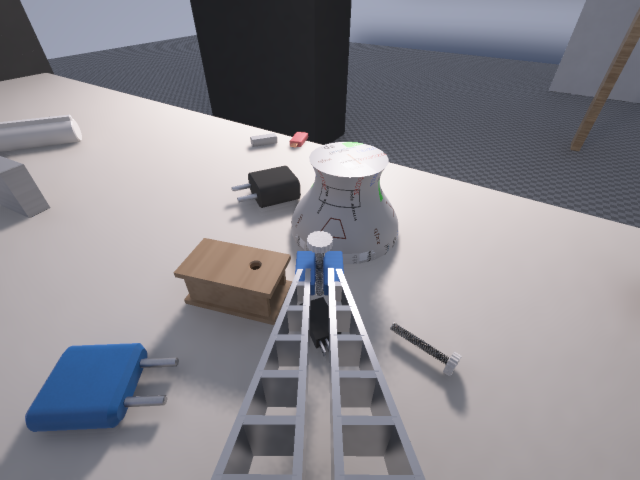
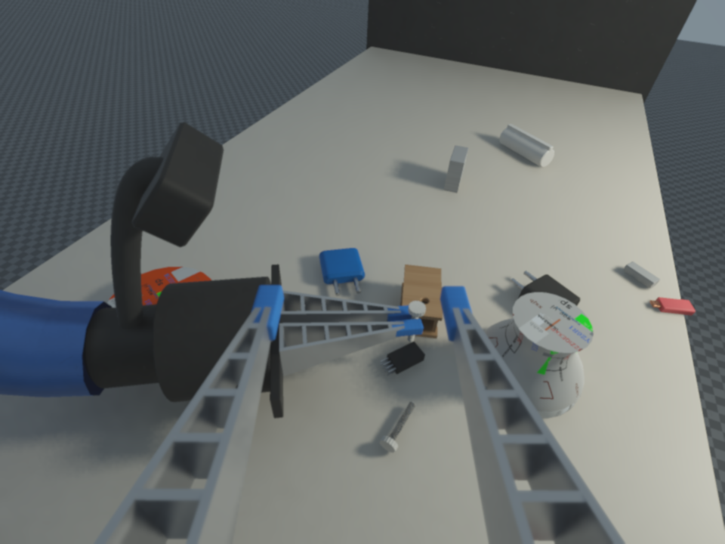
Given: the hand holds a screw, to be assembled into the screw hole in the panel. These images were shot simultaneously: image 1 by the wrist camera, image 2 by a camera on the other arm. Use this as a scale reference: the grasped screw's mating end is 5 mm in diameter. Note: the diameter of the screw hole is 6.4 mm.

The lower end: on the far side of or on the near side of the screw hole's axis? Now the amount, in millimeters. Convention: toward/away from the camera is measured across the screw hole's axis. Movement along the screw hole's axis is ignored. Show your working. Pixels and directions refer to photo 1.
Photo 1: lower end at (319, 292), screw hole at (255, 265)
Photo 2: lower end at (410, 339), screw hole at (424, 300)
Let g be the gap along the axis, d the offset away from photo 1's camera, and s the offset to the right in photo 1
s ≈ 33.9 mm
In photo 1 it looks -20.3 mm out along the axis: 0.73 g + 0.67 d - 0.08 s = -20.3
In photo 2 it looks -4.1 mm across the axis (right is positive): 0.85 d + 0.53 s = -4.1
Solving: g = -0.3 mm, d = -26.0 mm
=> Near side, 26.0 mm
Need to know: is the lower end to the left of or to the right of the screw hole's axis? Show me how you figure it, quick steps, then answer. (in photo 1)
Lower end at (319, 292), screw hole at (255, 265)
Gap along the axis ≈ 0.2 mm
Pushed straight in, it lands at (319, 293)
Its miss has a component of 61.6 px right
Scale that way ≈ 1.82 px/mm
Offset = 61.6 / 1.82 = 33.8 mm
=> Right
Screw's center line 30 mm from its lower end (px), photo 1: (319, 250)
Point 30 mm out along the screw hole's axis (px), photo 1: (248, 223)
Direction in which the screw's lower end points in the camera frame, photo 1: [0.00, 0.77, 0.63]
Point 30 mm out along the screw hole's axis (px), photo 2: (430, 274)
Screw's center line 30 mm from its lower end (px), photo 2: (415, 313)
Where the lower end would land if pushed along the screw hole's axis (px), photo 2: (410, 339)
